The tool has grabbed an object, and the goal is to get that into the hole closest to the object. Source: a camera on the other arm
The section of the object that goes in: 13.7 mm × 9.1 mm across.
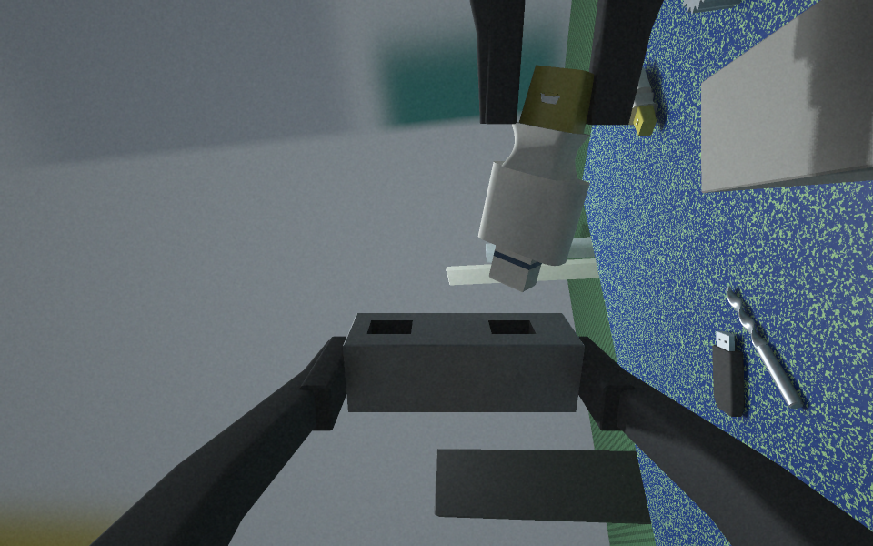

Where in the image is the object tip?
(511, 281)
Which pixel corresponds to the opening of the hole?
(511, 327)
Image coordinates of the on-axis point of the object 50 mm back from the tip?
(549, 132)
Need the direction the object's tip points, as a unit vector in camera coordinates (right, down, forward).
[-0.16, 0.91, 0.39]
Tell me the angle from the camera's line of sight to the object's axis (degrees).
67.7 deg
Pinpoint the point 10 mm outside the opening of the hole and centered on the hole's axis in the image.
(513, 300)
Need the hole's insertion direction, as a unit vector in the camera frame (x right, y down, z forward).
[0.00, 0.94, 0.33]
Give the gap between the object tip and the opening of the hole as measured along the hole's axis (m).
0.016 m
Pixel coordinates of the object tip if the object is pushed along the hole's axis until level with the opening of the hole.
(509, 323)
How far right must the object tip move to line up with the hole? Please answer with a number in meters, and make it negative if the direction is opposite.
0.001
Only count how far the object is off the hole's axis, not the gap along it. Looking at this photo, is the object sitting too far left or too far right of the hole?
It's sitting too far left.
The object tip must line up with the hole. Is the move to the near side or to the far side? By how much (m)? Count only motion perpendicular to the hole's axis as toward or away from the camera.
Near side, 0.003 m
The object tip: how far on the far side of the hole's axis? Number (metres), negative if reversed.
0.003
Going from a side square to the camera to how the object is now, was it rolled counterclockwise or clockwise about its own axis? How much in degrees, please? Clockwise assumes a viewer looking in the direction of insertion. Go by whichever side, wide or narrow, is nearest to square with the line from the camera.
Clockwise, 24.6 deg
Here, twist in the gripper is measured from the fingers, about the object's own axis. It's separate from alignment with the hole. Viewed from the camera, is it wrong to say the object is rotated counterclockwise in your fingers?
Yes
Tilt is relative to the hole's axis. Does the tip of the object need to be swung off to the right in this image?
Yes.
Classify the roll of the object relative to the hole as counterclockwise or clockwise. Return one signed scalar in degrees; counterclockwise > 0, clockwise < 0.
-39.4
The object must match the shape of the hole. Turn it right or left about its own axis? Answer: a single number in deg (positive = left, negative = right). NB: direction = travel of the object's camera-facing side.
-39.4
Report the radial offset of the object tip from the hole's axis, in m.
0.003 m
